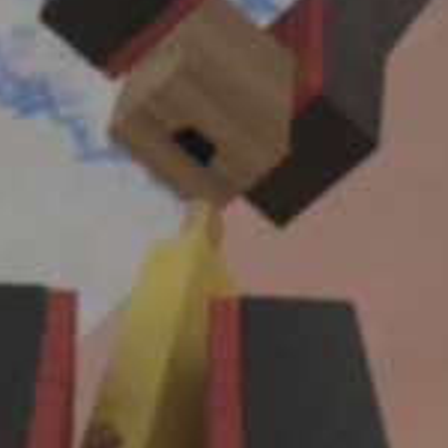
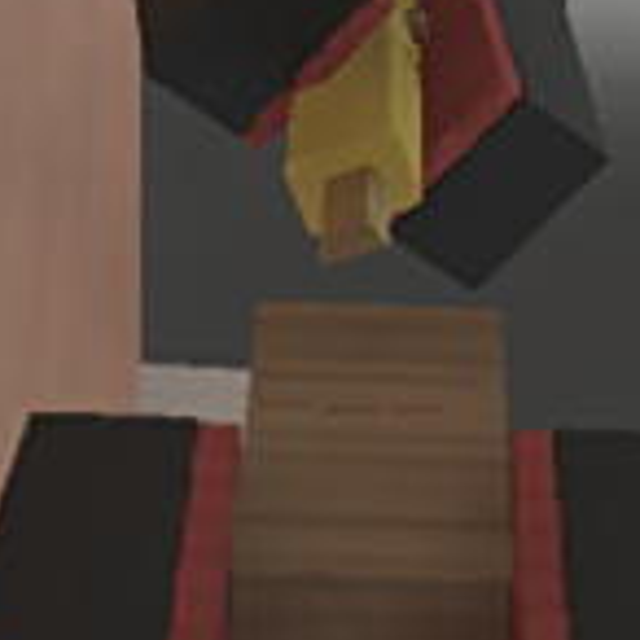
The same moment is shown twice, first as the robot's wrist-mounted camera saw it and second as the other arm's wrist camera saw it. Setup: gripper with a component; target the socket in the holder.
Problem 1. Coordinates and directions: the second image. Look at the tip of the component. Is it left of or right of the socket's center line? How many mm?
Left, 2.2 mm
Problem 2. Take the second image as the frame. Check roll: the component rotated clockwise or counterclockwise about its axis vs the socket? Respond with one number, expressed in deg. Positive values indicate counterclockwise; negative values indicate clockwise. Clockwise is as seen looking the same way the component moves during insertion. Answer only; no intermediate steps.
-21
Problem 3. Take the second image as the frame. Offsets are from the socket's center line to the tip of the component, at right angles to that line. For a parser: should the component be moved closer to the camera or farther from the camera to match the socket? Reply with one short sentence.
It should be moved farther from the camera.
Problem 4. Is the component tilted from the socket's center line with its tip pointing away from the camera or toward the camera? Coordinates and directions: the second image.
Toward
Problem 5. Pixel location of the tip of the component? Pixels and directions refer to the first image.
(208, 216)
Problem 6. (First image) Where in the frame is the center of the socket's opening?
(195, 144)
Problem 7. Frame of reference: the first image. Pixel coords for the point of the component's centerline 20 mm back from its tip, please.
(170, 352)
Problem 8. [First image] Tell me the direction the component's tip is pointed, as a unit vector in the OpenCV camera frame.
[0.19, -0.49, 0.85]
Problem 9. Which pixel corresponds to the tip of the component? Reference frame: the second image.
(350, 242)
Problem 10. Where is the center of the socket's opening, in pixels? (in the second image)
(377, 383)
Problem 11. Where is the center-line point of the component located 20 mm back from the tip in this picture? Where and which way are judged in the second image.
(356, 121)
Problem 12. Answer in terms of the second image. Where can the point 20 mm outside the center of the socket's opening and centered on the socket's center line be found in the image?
(382, 209)
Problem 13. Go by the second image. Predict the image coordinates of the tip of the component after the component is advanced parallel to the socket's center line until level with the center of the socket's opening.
(343, 364)
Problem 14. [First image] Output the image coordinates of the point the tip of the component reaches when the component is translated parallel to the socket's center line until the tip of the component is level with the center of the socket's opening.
(219, 149)
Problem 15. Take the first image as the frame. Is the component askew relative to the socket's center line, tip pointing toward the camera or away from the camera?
Toward
